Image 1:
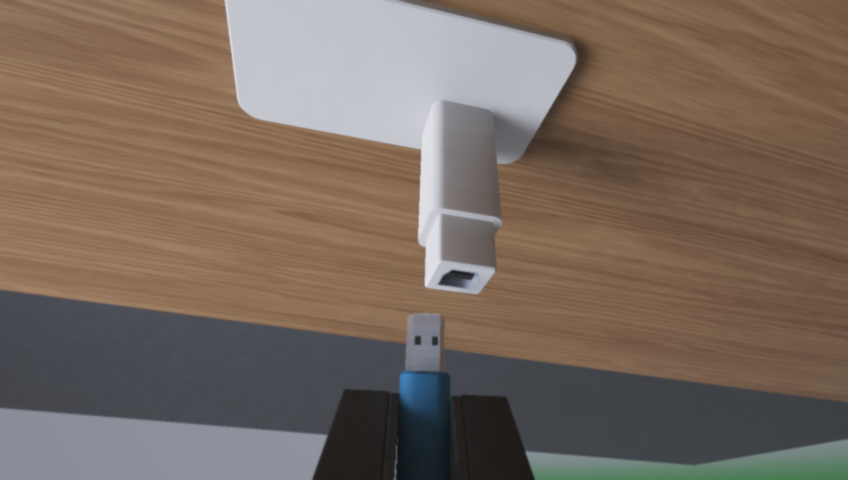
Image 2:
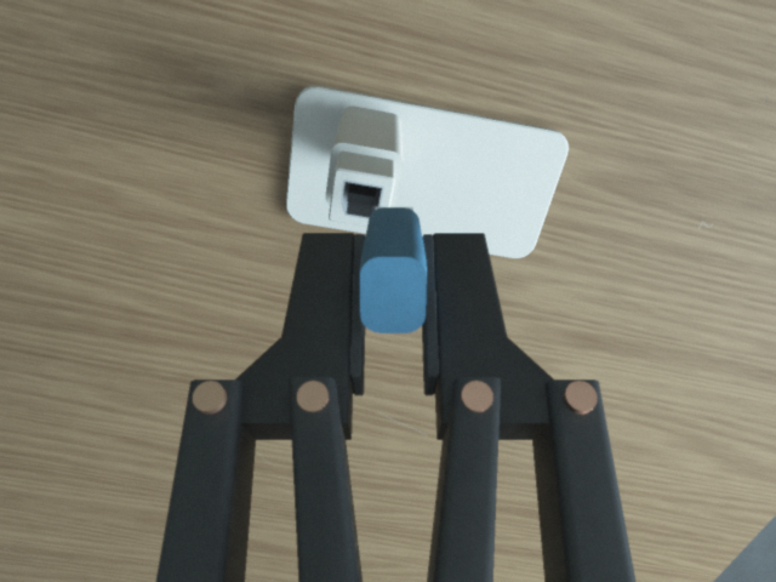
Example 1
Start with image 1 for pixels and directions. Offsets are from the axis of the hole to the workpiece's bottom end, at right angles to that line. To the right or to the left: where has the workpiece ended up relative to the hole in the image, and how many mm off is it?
To the left, 7.5 mm
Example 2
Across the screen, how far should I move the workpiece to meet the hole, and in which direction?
7.5 mm to the right
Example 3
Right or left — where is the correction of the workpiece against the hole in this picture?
Right
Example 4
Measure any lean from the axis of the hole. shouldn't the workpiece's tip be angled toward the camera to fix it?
no
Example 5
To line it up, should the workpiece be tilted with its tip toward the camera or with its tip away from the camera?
Tilt it 10° with its tip away from the camera.
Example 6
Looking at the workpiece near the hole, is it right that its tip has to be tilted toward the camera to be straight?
No
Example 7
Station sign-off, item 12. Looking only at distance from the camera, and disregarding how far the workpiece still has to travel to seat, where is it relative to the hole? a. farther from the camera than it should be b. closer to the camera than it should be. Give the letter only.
b
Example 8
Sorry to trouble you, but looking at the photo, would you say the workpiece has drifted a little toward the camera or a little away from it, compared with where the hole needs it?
toward
